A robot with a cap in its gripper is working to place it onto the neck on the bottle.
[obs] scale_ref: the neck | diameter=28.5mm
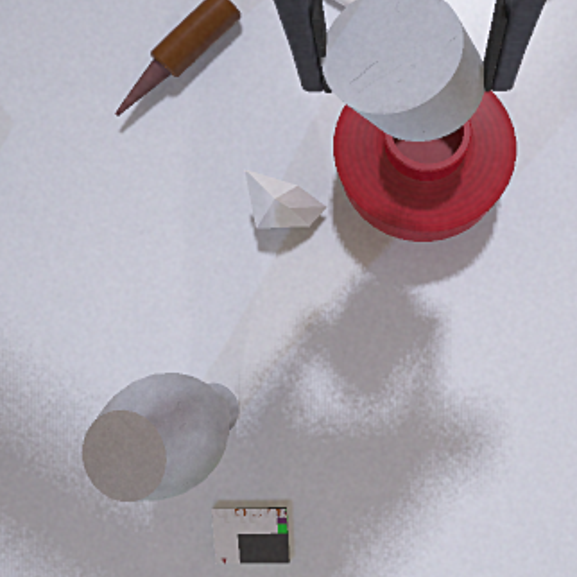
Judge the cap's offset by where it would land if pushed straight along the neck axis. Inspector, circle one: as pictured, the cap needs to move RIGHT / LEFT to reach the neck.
Right
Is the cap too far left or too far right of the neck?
left
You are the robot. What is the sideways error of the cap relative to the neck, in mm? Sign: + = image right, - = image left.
-3 mm
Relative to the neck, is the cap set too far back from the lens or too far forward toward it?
Too far forward toward the lens, 1 mm.
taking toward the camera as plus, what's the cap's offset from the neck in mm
+1 mm
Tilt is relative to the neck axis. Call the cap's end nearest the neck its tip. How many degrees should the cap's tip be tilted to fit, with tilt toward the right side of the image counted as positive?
-18°
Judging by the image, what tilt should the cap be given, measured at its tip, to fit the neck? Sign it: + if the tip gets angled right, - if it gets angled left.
-18°
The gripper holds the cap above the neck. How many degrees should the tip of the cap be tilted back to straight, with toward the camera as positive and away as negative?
+3°
